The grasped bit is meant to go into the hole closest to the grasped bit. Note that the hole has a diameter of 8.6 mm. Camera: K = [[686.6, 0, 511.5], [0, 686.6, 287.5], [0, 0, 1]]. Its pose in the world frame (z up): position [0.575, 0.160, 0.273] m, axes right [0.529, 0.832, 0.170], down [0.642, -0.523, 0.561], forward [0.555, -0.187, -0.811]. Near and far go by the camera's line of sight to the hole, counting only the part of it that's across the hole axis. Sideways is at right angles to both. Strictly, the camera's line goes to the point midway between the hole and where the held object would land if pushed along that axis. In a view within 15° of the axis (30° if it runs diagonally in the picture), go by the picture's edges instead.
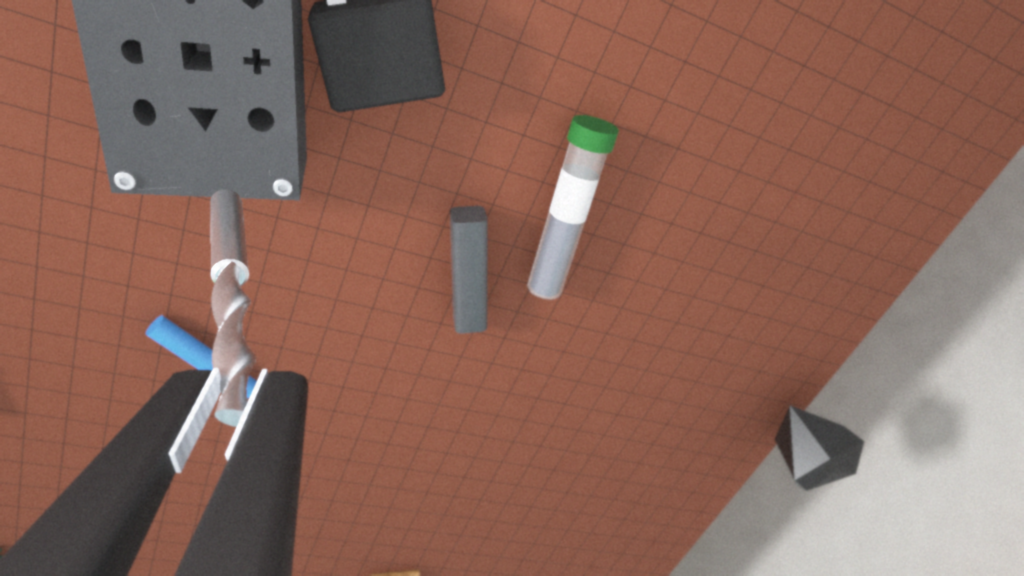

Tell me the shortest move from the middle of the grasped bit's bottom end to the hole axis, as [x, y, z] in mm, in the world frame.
[0.8, 1.5, 0.0]

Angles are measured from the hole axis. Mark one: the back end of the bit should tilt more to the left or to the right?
left

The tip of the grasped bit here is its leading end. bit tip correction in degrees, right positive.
9

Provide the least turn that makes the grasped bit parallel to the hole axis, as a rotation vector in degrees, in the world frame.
[9, -5, 0]

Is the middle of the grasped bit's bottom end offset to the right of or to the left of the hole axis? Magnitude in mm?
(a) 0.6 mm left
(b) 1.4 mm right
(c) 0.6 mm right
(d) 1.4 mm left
d

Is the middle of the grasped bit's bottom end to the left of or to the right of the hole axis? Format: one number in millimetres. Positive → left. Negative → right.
1.4

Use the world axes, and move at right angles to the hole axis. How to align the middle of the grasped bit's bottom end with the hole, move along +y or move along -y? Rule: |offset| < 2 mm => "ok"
ok

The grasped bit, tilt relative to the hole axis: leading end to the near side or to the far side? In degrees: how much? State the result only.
5 degrees to the far side

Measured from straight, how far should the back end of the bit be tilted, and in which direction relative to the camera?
5°, away from the camera

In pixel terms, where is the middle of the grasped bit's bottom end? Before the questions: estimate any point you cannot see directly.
[226, 201]

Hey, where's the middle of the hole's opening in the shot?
[261, 119]

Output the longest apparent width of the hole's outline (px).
28

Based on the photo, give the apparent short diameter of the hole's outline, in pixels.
23

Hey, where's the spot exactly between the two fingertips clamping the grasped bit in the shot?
[243, 377]

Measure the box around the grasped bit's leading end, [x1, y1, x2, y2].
[213, 190, 238, 212]

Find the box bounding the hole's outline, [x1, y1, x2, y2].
[247, 107, 274, 131]

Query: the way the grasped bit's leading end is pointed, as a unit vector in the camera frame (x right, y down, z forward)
[-0.34, -0.53, 0.77]

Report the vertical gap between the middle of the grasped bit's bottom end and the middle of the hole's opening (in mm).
60.1

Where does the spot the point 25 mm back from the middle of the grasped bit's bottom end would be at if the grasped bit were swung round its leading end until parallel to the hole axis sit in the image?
[208, 249]

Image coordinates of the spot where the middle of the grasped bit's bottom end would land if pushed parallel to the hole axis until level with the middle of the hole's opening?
[255, 120]
